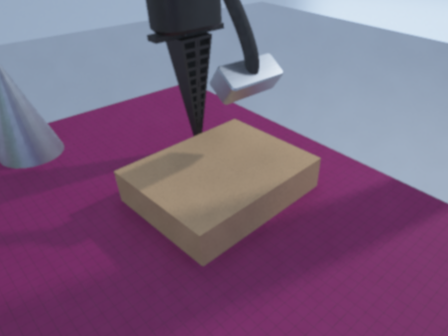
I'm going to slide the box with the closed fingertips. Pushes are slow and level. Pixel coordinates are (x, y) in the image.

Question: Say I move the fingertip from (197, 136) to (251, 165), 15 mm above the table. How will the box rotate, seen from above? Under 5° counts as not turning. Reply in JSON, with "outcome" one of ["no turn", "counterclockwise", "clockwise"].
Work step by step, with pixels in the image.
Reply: In the image, it goes mostly right.
The center of mass is at (221, 179).
The push's line passes above the center of mass.
Pushing right, above the center of mass, turns it clockwise.
Answer: {"outcome": "clockwise"}
